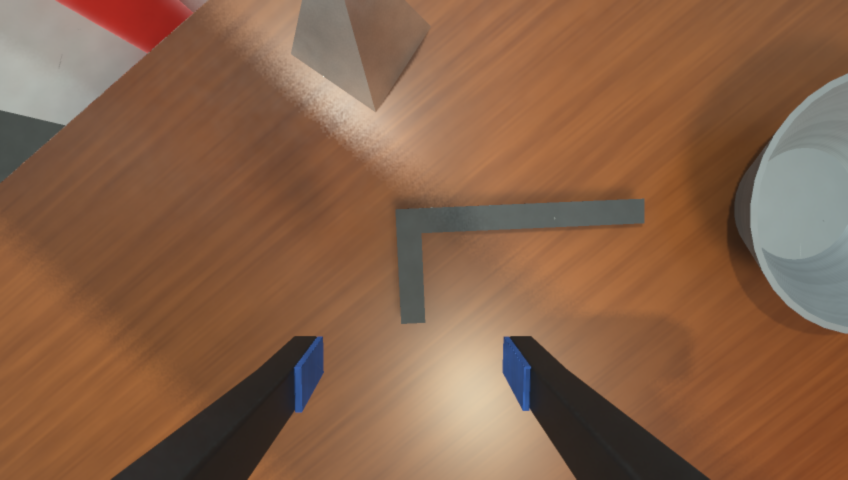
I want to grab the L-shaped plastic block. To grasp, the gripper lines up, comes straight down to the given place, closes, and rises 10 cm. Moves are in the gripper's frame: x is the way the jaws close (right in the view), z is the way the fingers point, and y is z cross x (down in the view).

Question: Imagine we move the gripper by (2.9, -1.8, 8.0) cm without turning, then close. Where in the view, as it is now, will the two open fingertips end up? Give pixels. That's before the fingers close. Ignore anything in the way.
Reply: (404, 270) and (517, 271)

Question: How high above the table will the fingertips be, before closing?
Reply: 0.4 cm

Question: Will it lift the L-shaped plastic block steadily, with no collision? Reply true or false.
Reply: false
